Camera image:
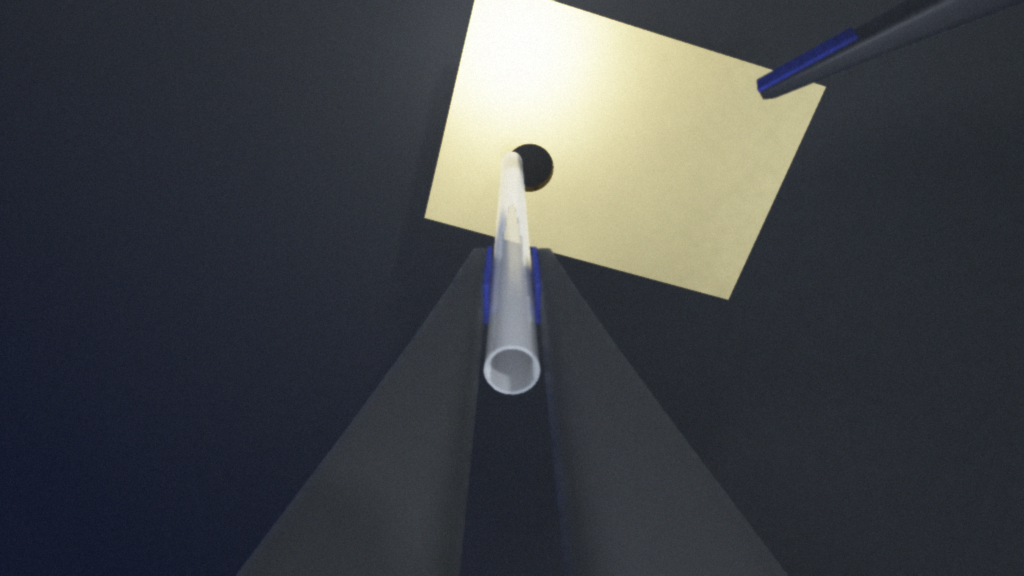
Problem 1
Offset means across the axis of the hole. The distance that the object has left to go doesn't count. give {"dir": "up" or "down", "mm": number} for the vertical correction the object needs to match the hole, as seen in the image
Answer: {"dir": "down", "mm": 3.5}
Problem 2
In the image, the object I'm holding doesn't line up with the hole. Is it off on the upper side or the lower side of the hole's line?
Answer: upper
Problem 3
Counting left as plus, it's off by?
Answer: 5.4 mm
